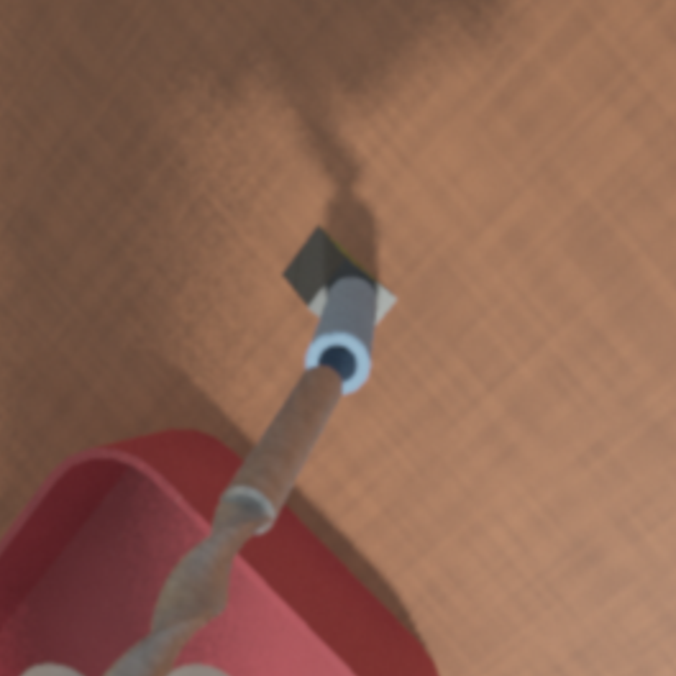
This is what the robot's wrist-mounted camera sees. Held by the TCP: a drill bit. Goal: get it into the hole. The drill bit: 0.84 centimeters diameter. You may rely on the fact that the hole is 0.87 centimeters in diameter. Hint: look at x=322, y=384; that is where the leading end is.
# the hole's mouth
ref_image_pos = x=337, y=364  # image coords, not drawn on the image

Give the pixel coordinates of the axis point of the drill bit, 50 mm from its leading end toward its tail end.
x=233, y=531
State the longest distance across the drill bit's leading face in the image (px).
36 px
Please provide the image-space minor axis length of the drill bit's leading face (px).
31 px
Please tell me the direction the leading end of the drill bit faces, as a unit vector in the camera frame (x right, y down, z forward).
[0.17, -0.56, 0.81]
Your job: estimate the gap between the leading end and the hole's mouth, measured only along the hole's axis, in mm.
22.8 mm
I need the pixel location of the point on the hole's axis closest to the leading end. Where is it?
x=328, y=400
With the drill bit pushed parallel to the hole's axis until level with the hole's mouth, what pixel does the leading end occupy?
x=332, y=349
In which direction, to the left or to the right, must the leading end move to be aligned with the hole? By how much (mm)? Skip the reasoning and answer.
Right, 1.9 mm
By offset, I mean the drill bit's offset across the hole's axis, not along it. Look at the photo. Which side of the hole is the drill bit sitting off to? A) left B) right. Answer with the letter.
A
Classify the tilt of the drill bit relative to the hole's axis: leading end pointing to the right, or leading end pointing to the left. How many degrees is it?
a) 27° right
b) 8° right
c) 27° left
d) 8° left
b
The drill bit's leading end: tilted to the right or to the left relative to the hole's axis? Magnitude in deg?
Right, 8°
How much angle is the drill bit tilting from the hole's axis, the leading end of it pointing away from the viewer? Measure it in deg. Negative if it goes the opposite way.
-9
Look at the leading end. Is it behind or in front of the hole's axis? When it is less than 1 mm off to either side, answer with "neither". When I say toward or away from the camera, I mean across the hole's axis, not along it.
In front
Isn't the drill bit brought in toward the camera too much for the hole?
Yes
